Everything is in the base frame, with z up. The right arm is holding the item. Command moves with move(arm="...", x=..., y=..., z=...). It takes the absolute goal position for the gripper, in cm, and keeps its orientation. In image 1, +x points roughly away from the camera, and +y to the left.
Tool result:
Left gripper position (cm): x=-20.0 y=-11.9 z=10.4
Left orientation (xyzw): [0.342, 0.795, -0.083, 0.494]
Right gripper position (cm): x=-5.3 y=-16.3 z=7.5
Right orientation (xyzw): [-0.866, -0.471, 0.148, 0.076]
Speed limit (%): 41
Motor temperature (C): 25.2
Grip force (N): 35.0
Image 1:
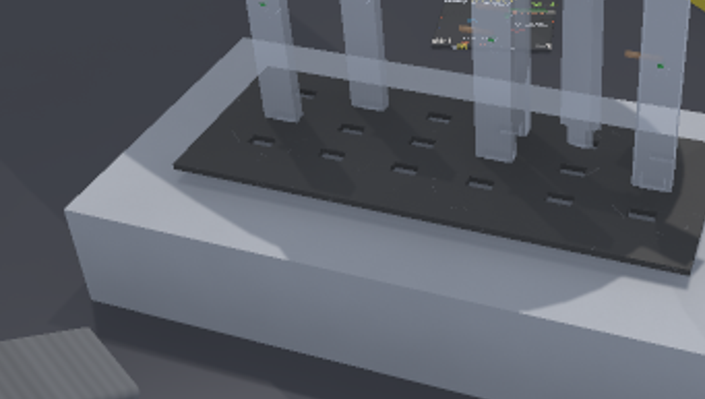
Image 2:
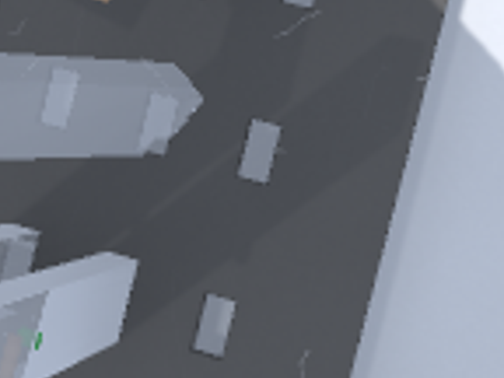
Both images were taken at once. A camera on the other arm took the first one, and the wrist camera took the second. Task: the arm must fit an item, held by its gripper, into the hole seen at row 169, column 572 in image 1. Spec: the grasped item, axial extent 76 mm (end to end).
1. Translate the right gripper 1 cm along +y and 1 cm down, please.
move(arm="right", x=-5.3, y=-15.3, z=6.5)

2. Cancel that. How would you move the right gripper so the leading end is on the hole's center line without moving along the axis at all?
move(arm="right", x=-4.7, y=-16.1, z=7.5)
